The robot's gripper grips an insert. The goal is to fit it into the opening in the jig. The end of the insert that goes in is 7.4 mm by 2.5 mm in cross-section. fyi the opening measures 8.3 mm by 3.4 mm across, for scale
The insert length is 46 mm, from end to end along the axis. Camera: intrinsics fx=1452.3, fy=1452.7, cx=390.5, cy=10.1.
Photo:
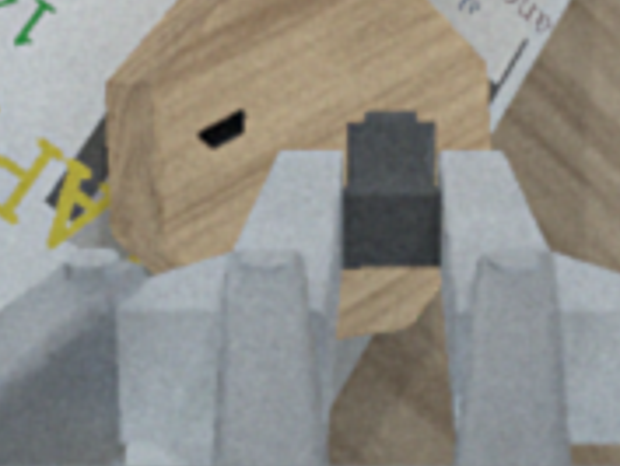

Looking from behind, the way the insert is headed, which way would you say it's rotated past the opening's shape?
Clockwise.

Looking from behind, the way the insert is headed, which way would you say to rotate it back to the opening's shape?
Counterclockwise.

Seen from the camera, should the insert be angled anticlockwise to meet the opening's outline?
Yes

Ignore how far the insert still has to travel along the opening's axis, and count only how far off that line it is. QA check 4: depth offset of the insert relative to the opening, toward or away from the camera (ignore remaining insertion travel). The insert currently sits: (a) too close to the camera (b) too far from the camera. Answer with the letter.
b

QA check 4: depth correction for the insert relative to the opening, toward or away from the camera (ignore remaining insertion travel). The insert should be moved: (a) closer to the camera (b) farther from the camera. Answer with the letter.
a

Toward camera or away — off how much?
13.0 mm away from the camera.

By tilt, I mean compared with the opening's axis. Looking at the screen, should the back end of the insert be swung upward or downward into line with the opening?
upward

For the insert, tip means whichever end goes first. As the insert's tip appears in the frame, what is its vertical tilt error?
Tip tilted up

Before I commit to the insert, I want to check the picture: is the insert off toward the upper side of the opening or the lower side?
It's off toward the upper side in the picture.

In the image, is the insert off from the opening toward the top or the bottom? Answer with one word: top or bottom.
top

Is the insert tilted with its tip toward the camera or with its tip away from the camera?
It's tilted 29° with its tip away from the camera.
